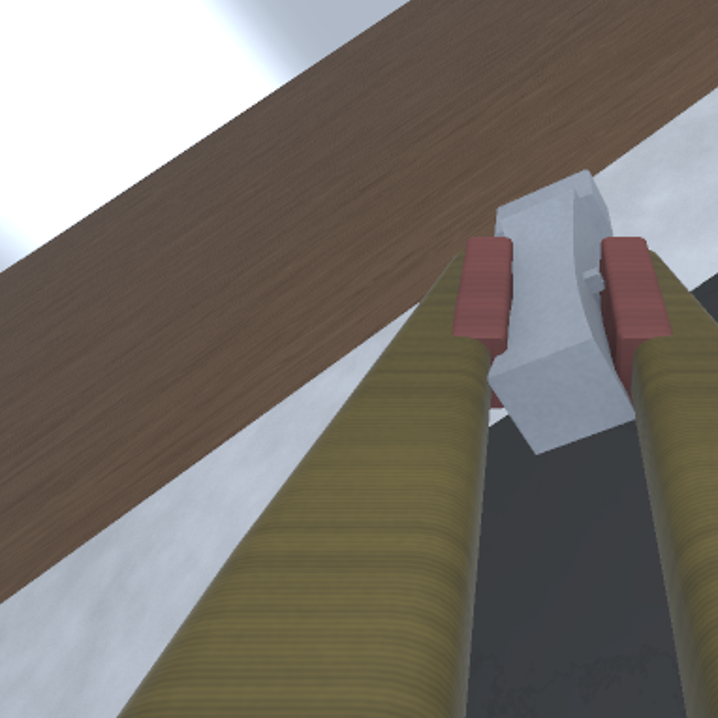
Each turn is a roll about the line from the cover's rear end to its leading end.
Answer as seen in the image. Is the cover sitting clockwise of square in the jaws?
No

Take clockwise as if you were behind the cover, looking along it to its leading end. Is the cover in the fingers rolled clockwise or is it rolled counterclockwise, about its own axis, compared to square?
Counterclockwise

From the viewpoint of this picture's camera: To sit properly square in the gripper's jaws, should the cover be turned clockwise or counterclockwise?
Clockwise
